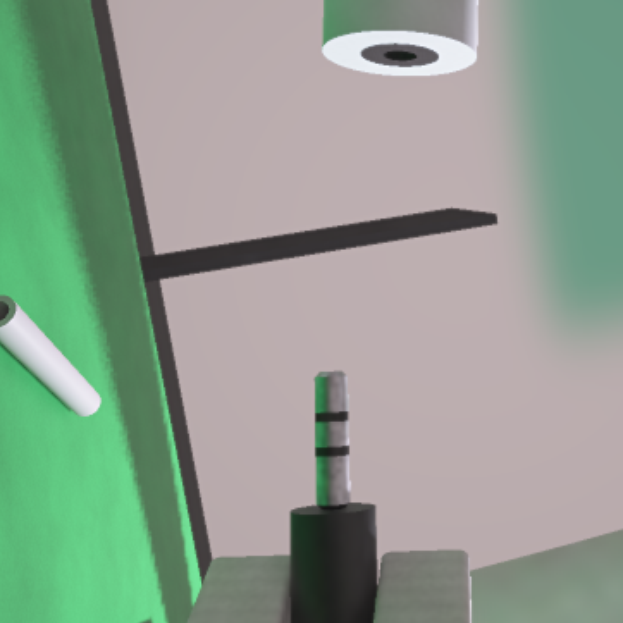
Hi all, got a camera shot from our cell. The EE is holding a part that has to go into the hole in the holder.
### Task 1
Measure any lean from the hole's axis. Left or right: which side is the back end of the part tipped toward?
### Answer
Right
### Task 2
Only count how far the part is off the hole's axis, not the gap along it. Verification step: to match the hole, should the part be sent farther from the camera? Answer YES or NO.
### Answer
YES
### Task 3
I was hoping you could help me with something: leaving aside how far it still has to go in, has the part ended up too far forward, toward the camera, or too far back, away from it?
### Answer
forward
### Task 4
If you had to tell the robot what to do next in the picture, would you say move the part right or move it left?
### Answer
I'd say move it right.
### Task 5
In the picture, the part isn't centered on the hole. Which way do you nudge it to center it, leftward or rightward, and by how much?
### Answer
Rightward, 6.6 mm
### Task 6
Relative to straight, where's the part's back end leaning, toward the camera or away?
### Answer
It's leaning toward the camera.
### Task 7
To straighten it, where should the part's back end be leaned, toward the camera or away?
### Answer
It should be leaned away from the camera.
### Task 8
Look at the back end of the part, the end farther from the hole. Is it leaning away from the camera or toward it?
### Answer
Toward it
